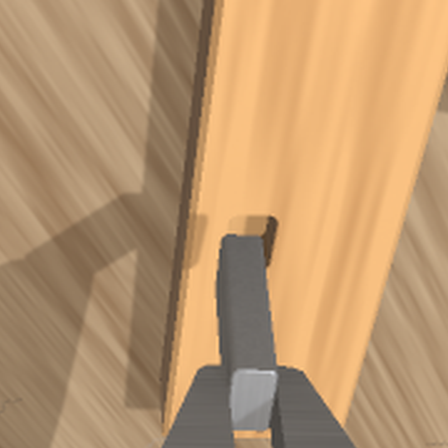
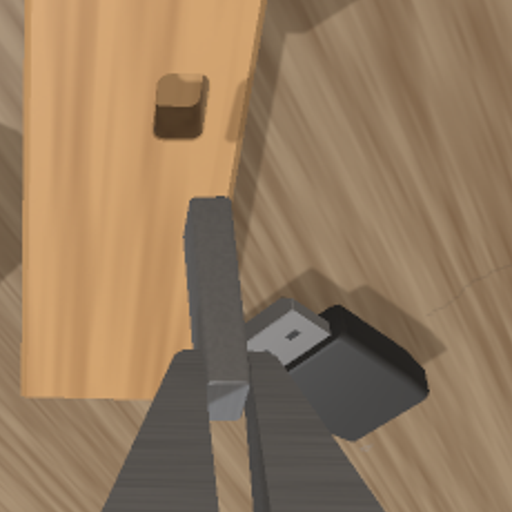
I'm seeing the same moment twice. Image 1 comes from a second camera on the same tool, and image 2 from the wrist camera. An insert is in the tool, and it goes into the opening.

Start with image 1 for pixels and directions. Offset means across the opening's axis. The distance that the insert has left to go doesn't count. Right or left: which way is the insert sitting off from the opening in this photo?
left

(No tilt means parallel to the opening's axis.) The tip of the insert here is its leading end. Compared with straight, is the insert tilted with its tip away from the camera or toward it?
It's tilted with its tip away from the camera.

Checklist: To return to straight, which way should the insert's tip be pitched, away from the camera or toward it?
The tip should be pitched 9° toward the camera.

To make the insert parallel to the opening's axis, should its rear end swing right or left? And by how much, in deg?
0 degrees

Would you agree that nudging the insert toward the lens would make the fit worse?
Yes

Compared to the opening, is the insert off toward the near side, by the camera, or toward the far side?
Toward the near side, 8.2 mm.
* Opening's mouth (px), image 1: (250,244)
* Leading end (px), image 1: (238,263)
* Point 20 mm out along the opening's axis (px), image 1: (261,352)
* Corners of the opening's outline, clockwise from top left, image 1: (230,215), (278,216), (268,271), (222,270)
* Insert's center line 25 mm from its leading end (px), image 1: (249,389)
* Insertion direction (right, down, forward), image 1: [0.03, -0.79, 0.62]
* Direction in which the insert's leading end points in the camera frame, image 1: [0.06, -0.68, 0.73]
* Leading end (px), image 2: (206,218)
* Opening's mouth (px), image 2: (181,108)
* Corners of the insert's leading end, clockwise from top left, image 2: (190,195), (231,195), (221,239), (182,239)
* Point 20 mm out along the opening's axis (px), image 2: (190,214)
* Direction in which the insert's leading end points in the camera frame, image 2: [0.00, -0.87, 0.49]
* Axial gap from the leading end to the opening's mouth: 1.20 cm
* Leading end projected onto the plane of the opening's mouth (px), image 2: (200,156)
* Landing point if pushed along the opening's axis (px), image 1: (232,200)
